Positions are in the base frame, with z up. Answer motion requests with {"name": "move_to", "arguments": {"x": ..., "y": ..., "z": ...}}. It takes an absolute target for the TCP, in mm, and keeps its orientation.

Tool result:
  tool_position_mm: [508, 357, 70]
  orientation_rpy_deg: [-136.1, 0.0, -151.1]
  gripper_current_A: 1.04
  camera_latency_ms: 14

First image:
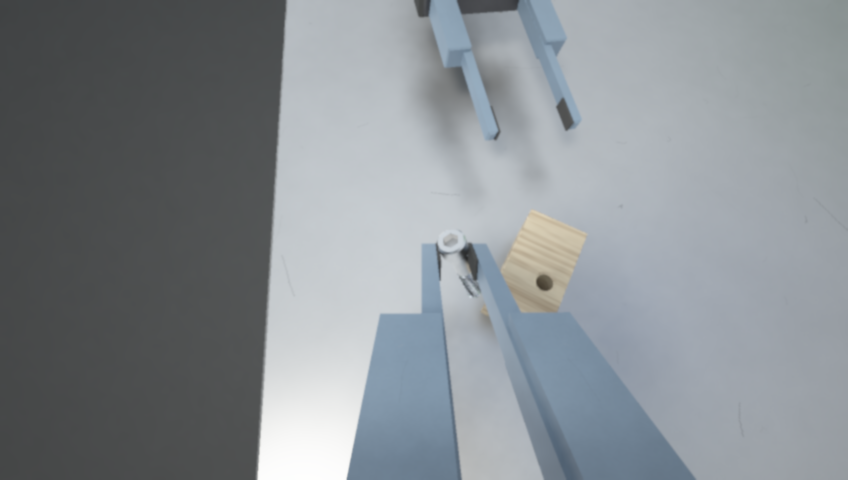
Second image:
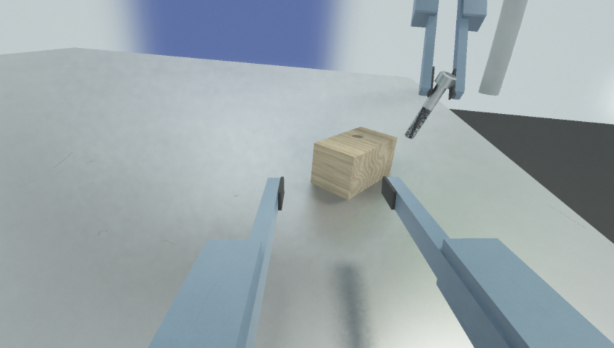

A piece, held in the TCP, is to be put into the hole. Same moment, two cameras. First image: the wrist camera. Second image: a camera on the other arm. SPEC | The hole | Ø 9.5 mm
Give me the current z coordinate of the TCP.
70 mm
